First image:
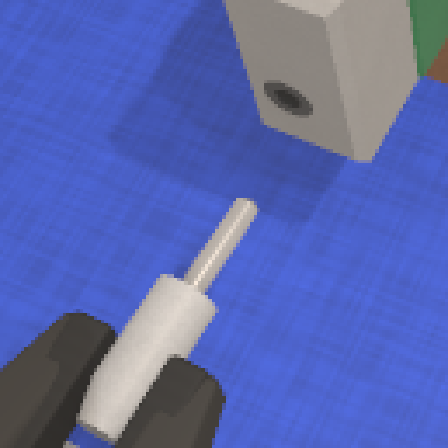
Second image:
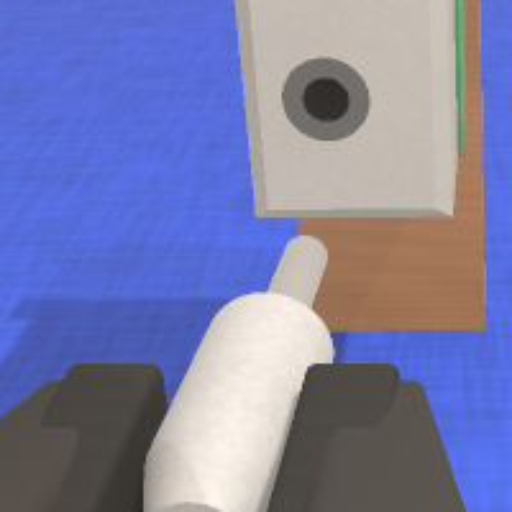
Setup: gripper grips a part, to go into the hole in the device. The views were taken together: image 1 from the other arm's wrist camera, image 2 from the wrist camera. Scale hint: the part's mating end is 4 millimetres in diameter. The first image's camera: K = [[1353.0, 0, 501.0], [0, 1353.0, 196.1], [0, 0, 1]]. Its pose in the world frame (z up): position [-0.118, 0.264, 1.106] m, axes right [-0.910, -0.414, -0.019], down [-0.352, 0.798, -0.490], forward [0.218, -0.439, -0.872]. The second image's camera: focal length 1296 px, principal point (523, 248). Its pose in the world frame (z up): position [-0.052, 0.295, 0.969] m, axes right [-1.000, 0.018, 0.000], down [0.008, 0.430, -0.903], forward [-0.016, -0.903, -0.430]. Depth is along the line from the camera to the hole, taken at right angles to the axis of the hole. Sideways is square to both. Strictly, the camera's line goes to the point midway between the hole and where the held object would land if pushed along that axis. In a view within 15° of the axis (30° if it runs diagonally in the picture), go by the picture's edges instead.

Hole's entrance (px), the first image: (288, 98)
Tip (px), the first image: (249, 202)
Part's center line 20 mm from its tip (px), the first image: (181, 305)
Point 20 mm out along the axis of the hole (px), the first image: (224, 199)
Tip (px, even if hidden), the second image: (307, 252)
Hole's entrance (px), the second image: (326, 99)
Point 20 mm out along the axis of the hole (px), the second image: (298, 175)
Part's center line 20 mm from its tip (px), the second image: (265, 362)
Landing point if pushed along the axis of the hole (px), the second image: (326, 189)
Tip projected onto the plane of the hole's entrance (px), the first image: (294, 130)
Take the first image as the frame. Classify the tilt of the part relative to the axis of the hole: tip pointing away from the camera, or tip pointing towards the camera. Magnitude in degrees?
1° towards
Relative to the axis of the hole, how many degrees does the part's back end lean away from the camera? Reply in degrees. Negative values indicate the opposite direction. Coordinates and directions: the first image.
1
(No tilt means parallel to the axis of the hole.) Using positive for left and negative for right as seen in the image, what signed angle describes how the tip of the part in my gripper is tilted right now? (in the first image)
-2°
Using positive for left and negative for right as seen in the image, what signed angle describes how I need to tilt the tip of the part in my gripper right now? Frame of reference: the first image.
2°
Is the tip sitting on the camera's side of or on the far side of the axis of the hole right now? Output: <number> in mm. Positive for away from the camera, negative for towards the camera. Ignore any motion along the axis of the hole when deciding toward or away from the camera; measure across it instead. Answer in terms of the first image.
9
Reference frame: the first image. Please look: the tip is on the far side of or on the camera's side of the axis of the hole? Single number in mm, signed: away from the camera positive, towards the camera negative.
9
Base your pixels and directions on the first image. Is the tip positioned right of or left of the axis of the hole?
Right
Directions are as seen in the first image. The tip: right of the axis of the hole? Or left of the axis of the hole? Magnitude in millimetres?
3 mm right
